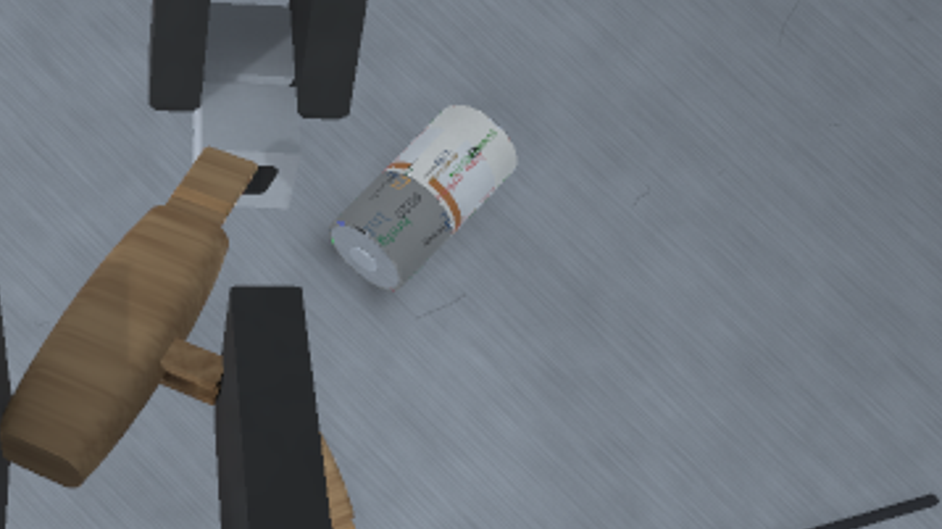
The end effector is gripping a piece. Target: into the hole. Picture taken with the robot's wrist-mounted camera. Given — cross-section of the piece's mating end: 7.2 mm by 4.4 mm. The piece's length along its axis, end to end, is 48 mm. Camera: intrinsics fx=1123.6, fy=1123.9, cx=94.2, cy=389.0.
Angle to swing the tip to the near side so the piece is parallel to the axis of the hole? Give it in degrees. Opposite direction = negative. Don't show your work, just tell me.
+5
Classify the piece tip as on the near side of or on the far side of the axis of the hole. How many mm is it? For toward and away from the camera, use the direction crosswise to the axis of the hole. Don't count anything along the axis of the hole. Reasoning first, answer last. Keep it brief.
Tip at (230, 167), hole at (245, 179)
Gap along the axis ≈ 8.2 mm
Pushed straight in, it lands at (229, 121)
Its miss has a component of 59.1 px to the near side
Scale that way ≈ 5.66 px/mm
Offset = 59.1 / 5.66 = 10.4 mm
So: Near side, 10.4 mm
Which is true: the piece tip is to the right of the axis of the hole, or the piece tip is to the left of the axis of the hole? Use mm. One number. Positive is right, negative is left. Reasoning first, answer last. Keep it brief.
Tip at (230, 167), hole at (245, 179)
Gap along the axis ≈ 8.2 mm
Pushed straight in, it lands at (229, 121)
Its miss has a component of 14.4 px left
Scale that way ≈ 7.71 px/mm
Offset = 14.4 / 7.71 = 1.9 mm
So: -1.9
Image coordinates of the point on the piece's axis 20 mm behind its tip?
(159, 274)
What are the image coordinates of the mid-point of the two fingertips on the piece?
(113, 345)
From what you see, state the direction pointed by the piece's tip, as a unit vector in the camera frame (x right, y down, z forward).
[0.47, -0.72, 0.52]
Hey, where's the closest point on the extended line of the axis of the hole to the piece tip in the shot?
(247, 224)
